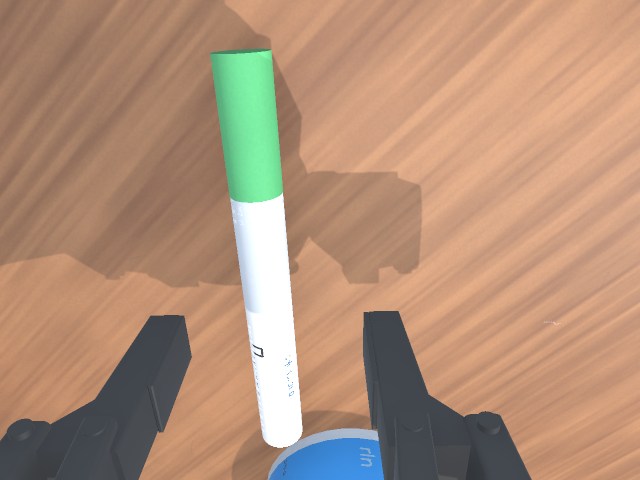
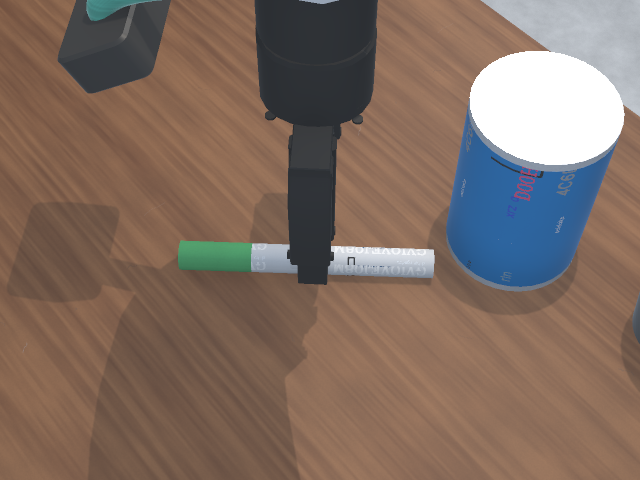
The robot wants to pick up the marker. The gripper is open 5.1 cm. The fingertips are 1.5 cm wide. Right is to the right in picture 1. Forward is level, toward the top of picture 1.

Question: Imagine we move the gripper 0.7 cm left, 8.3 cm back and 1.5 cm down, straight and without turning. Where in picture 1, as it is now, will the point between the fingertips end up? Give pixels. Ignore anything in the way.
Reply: (269, 478)

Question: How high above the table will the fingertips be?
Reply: 1.6 cm

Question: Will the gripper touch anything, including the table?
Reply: Yes.

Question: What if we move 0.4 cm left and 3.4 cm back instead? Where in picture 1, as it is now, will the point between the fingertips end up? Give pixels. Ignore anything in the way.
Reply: (268, 419)

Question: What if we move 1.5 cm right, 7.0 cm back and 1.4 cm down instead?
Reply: (324, 460)
